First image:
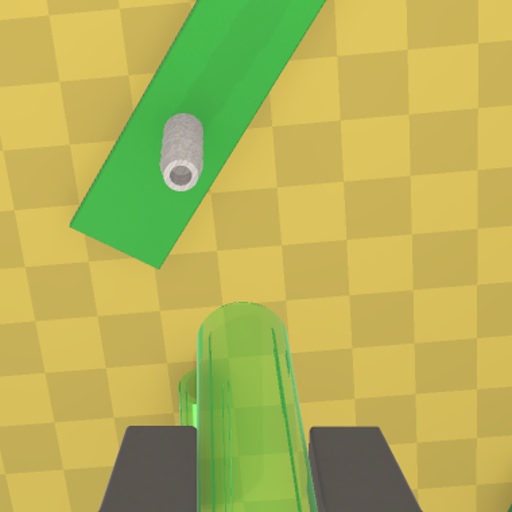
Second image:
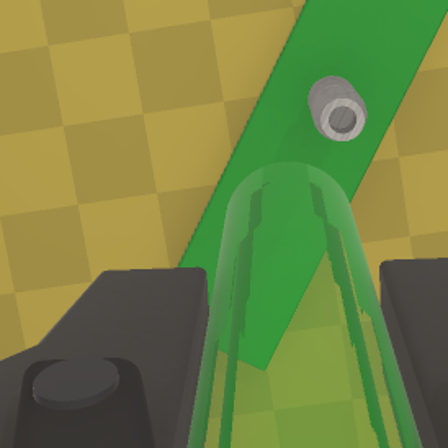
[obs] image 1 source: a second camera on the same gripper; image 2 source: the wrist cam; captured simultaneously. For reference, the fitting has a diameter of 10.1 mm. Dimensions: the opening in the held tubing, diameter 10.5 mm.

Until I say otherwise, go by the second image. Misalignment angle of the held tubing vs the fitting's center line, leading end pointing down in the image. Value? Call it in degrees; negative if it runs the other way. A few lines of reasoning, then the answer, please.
Leading end at (288, 222)
30 mm back along its center line: (297, 357)
If it were straight, that would be at (299, 342)
The difference has a component of 15.1 px down in the image
At about 12.66 px/mm, that's 15.1 / 12.66 = 1.2 mm
Its rear end leans asin(1.2 / 30) = 2° that way, so its leading end points up in the image
So: -2
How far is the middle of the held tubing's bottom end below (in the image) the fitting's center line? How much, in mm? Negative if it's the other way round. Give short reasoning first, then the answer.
Leading end at (288, 222), fitting at (342, 119)
Gap along the axis ≈ 56.4 mm
Pushed straight on, it lands at (280, 128)
Its miss has a component of 9.0 px down in the image
Scale that way ≈ 5.5 px/mm
Offset = 9.0 / 5.5 = 1.6 mm
So: 1.6
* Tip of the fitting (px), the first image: (180, 175)
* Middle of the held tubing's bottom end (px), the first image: (242, 340)
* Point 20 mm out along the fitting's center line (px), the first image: (178, 222)
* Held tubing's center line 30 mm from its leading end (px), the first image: (255, 500)
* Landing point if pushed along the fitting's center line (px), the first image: (230, 171)
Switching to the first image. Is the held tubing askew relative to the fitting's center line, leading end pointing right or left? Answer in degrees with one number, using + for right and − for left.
0
